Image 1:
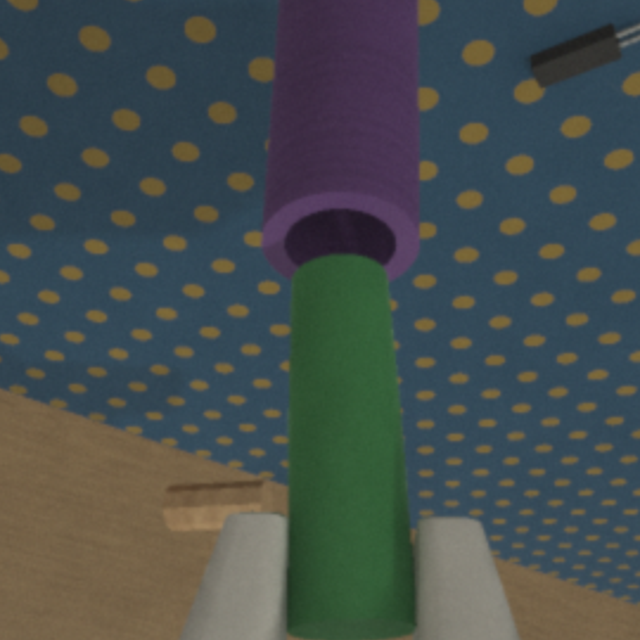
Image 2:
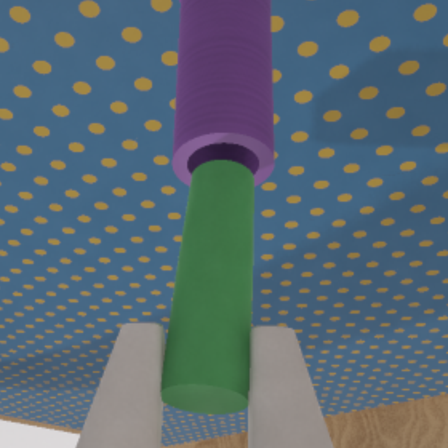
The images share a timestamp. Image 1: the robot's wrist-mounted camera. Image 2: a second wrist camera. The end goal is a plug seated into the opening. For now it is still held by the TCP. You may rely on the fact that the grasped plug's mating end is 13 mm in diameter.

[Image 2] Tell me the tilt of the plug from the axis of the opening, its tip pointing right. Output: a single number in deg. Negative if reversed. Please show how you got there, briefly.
Tip at [222, 180]
30 mm back along its center line: [209, 329]
If it were straight, that would be at [220, 335]
The difference has a component of 10.7 px left
At about 6.18 px/mm, that's 10.7 / 6.18 = 1.7 mm
Its rear end leans asin(1.7 / 30) = 3° that way, so its tip points right
Answer: 3
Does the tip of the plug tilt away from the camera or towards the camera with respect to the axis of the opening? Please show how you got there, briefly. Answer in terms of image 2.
If it were straight, the plug would be seen about 56° from end-on
It's seen about 52° from end-on
Its rear end leans 56 - 52 = 4° towards the camera, so its tip points away from the camera
Answer: Away
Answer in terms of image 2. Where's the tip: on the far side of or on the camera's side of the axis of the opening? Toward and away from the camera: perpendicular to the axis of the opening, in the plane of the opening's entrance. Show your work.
Image 2: tip at [222, 180], opening at [222, 165]
Image 1: tip at [339, 281], opening at [340, 245]
Let g be the gap along the axis, d the offset away from image 2's camera, and s the offset to the right in image 2
s ≈ 0.0 mm
In image 2 it looks 2.8 mm out along the axis: 0.81 g + 0.58 d = 2.8
In image 1 it looks 4.1 mm out along the axis: 0.79 g - 0.61 d + 0.03 s = 4.1
Solving: g = 4.3 mm, d = -1.2 mm
Answer: Camera's side
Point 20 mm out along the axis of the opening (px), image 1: [335, 392]
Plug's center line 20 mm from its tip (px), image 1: [345, 436]
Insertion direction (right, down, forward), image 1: [0.05, -0.92, 0.39]
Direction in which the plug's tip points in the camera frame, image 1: [-0.01, -0.94, 0.33]
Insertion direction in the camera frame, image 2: [0.05, -0.92, 0.39]
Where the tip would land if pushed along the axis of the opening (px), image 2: [223, 161]
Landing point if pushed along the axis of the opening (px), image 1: [340, 252]
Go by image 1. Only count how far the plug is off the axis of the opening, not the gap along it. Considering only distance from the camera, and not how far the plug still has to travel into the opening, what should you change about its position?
Move it closer to the camera
